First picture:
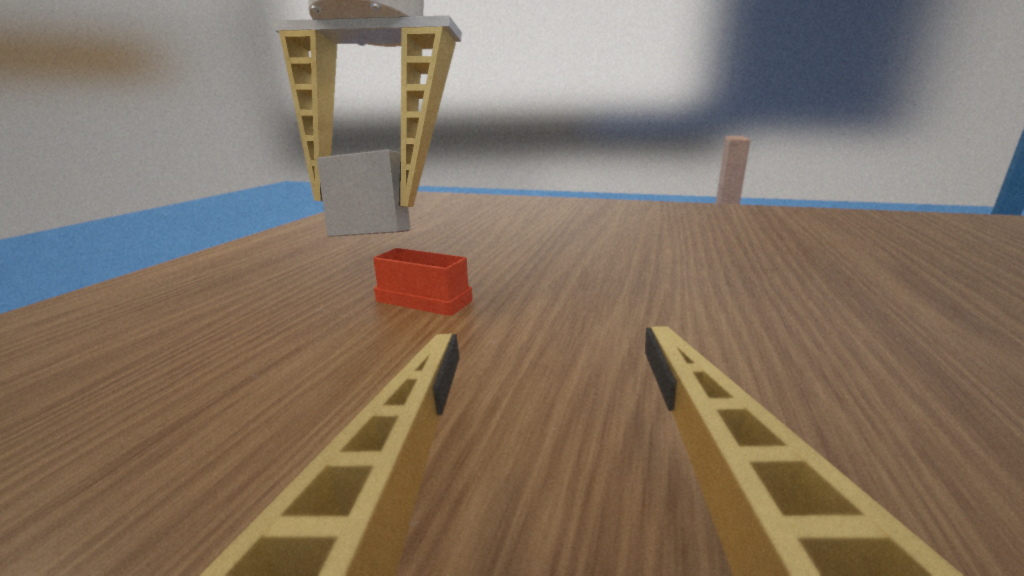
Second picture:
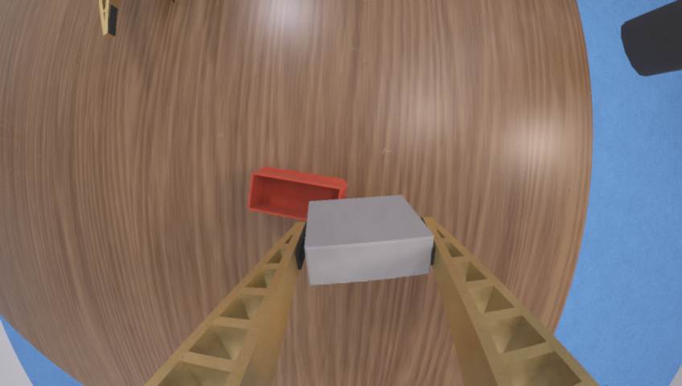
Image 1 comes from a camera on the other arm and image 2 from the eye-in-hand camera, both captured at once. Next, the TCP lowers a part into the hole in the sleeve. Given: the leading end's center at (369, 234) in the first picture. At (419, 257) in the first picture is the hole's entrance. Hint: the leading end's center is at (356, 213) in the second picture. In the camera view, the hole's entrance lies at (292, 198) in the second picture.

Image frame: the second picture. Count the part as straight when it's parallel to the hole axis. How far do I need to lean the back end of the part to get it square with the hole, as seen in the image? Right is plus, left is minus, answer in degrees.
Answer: -6.3°
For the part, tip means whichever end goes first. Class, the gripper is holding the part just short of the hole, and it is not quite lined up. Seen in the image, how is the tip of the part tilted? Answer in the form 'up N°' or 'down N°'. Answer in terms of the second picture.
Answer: up 11.3°
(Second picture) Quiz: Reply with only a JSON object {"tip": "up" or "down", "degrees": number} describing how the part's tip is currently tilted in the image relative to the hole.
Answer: {"tip": "up", "degrees": 11.3}
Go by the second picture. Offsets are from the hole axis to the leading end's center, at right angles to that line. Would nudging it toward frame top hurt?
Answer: No
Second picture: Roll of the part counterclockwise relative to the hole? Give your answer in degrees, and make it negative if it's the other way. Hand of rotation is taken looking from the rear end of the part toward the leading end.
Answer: +12.5
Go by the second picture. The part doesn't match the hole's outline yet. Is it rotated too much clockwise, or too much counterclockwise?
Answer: It's rotated too much counterclockwise.
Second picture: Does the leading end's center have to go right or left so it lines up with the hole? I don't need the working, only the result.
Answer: left
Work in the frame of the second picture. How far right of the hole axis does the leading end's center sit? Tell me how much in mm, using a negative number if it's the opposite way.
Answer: +34.6
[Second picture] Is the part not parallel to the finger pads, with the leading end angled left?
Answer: yes
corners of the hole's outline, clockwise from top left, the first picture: (375, 257), (396, 248), (464, 257), (445, 267)
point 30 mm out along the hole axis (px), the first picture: (414, 205)
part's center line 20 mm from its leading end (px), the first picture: (365, 200)
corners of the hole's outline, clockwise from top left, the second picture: (253, 174), (339, 189), (333, 223), (249, 207)
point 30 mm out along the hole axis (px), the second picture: (278, 209)
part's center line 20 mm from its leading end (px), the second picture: (361, 230)
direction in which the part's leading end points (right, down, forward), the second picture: [-0.07, -0.33, 0.94]
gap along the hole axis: 10.5 mm
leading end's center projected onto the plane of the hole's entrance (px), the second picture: (356, 209)
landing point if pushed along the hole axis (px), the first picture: (371, 250)
